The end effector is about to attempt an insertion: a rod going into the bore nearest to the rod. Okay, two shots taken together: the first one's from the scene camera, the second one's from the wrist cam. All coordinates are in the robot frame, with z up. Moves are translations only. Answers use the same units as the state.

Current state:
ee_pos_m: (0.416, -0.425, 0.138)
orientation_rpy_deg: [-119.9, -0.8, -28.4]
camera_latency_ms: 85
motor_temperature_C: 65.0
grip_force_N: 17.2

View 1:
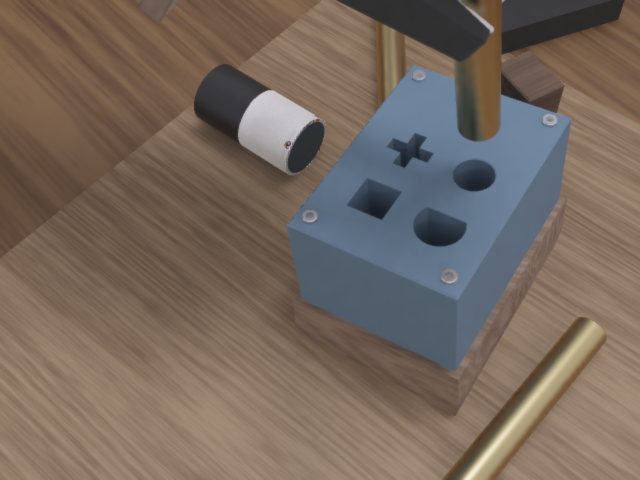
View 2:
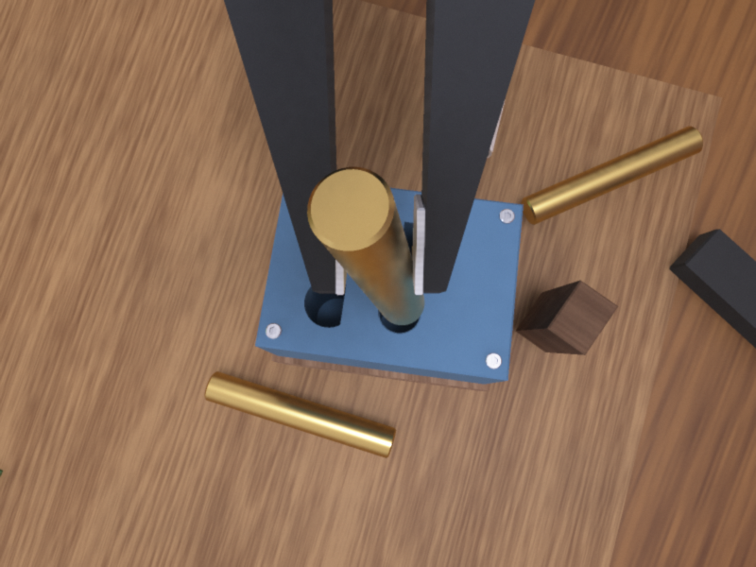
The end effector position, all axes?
(0.416, -0.425, 0.138)
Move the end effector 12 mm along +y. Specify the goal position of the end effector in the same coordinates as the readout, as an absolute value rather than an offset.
(0.416, -0.413, 0.138)
